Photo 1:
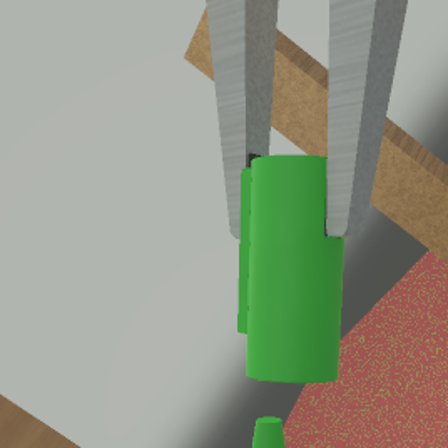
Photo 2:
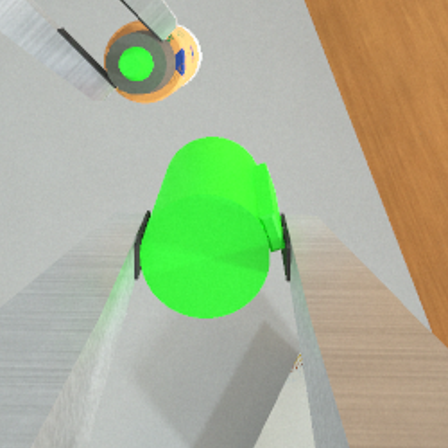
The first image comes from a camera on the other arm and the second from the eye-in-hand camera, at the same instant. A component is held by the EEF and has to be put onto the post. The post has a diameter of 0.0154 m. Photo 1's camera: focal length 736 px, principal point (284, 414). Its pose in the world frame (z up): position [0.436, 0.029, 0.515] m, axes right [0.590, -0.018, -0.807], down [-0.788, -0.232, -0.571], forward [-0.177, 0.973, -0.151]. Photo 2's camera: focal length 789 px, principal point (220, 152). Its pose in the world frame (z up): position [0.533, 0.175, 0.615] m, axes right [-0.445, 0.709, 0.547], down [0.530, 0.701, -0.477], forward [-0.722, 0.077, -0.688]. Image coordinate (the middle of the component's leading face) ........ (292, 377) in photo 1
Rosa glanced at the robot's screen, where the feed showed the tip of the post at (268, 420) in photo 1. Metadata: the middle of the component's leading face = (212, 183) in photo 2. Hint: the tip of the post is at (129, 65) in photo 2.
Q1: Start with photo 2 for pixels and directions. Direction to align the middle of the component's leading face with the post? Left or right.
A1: Left

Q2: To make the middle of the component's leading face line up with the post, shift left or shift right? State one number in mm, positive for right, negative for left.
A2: -17.9

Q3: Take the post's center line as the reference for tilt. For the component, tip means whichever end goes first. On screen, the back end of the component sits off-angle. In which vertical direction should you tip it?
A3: Up

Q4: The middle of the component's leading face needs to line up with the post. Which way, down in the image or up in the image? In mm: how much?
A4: Up, 25.1 mm

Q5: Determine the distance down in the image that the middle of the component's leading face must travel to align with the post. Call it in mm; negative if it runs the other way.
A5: -25.1

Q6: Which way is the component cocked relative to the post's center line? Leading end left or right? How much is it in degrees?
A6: Left, 1 deg
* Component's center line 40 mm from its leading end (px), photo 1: (298, 193)
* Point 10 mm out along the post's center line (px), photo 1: (268, 366)
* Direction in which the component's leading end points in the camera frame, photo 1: [-0.03, 0.98, 0.17]
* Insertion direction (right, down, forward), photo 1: [0.00, 0.97, 0.23]
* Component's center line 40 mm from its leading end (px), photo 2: (206, 244)
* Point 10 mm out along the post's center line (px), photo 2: (122, 67)
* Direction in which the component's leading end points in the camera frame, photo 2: [0.02, -0.21, 0.98]
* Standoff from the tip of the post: 2.4 mm
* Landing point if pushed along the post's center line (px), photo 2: (213, 181)
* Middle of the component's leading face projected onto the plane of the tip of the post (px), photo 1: (292, 387)
